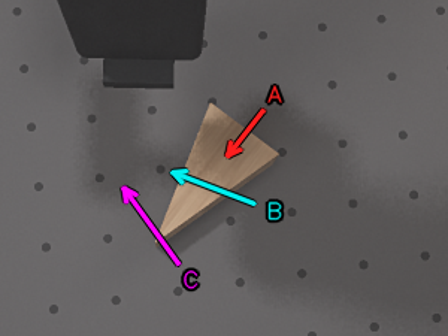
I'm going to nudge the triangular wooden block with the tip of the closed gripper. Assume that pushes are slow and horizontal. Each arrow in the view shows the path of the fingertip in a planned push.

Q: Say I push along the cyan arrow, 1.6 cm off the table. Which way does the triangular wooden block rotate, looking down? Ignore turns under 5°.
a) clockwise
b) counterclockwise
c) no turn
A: a
